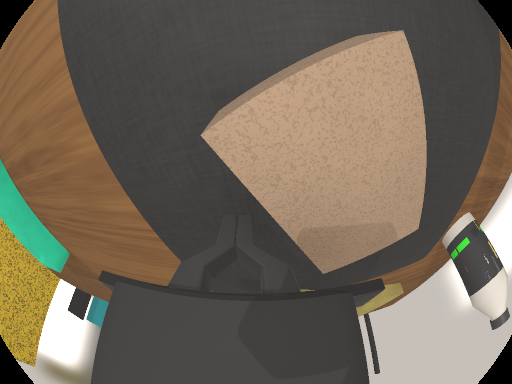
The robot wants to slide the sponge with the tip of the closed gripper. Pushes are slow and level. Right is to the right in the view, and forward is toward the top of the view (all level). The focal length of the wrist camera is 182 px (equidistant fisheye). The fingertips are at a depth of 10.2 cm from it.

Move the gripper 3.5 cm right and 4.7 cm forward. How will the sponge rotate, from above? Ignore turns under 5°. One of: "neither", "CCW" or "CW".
CW

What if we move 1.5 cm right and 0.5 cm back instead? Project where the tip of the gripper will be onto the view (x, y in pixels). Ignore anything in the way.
[265, 229]
